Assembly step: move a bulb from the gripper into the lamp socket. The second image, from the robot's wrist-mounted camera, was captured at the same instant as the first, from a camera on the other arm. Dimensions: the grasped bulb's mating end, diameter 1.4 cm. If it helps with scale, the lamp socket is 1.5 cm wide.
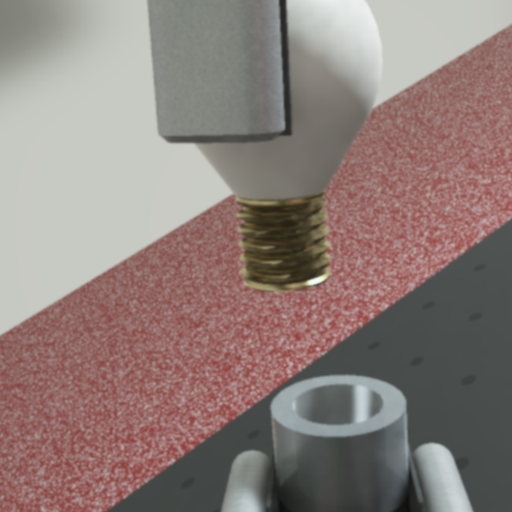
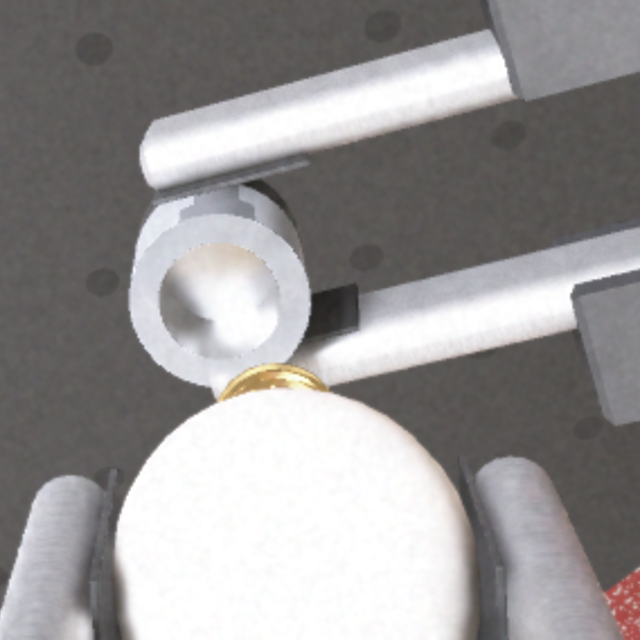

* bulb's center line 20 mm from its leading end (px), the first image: [277, 149]
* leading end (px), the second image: [277, 420]
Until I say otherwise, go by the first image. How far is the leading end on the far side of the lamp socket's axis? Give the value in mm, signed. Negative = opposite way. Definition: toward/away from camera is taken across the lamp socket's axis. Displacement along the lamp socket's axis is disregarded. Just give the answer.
-4
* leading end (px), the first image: [286, 279]
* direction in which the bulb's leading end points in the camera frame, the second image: [0.07, -0.16, 0.98]
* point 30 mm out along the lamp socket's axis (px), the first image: [327, 226]
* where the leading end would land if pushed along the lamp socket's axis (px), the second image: [268, 342]
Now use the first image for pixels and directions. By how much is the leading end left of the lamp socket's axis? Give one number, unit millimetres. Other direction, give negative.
7
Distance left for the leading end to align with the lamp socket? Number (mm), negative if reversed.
-7
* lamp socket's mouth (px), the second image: [219, 301]
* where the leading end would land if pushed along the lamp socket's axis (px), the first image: [296, 417]
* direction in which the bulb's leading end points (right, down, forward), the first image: [0.07, 0.97, 0.23]
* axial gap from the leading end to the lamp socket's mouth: 23 mm
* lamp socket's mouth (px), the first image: [337, 403]
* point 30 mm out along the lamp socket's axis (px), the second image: [221, 399]
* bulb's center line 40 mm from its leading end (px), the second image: [299, 623]
